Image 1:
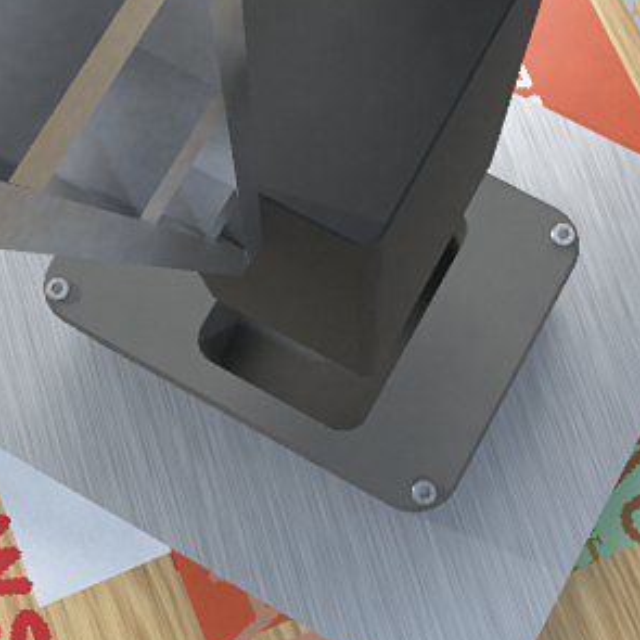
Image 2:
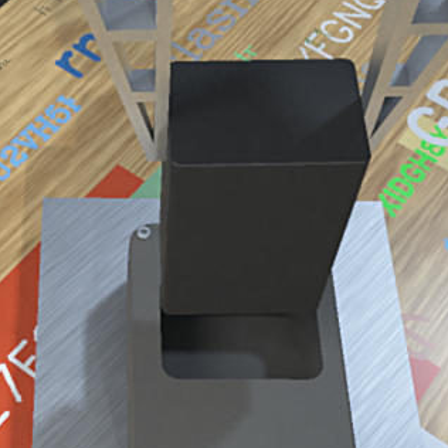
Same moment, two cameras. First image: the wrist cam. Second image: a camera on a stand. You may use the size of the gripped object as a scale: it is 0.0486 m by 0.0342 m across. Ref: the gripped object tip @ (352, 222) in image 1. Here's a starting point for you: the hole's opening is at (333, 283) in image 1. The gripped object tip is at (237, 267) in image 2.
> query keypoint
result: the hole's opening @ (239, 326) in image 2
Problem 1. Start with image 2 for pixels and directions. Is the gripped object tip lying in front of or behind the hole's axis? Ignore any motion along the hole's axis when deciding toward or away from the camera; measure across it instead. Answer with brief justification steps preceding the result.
Image 2: tip at (237, 267), hole at (239, 326)
Image 1: tip at (352, 222), hole at (333, 283)
Let g be the gap along the axis, d the offset away from image 2's camera, and s the offset to the right in image 2
s ≈ -5.9 mm
In image 2 it looks 17.8 mm out along the axis: 0.5 g + 0.87 d + 0.02 s = 17.8
In image 1 it looks 10.0 mm out along the axis: 0.25 g - 0.82 d - 0.52 s = 10.0
Solving: g = 33.0 mm, d = 1.6 mm
=> behind
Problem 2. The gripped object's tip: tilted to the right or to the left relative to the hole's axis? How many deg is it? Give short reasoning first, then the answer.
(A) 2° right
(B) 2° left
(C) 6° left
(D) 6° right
Tip at (237, 267)
50 mm back along its center line: (254, 169)
If it were straight, that would be at (261, 168)
The difference has a component of 6.3 px to the left
At about 3.7 px/mm, that's 6.3 / 3.7 = 1.7 mm
Its rear end leans asin(1.7 / 50) = 2° that way, so its tip points to the right
=> A
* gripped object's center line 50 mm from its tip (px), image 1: (345, 93)
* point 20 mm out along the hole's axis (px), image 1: (327, 258)
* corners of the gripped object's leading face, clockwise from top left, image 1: (334, 73), (497, 153), (372, 382), (204, 294)
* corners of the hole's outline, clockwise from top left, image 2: (158, 275), (312, 277), (325, 379), (161, 378)
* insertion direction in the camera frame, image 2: [-0.04, 0.48, 0.88]
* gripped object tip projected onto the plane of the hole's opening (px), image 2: (224, 318)
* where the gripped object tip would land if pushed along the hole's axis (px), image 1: (357, 269)
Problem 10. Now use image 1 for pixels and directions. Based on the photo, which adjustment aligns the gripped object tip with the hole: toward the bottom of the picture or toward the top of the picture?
down
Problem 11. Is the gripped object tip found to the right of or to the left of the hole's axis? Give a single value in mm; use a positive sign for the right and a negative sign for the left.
5.3
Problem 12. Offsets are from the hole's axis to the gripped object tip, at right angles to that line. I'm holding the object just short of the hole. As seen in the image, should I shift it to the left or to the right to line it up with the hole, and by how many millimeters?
To the left, 5.3 mm
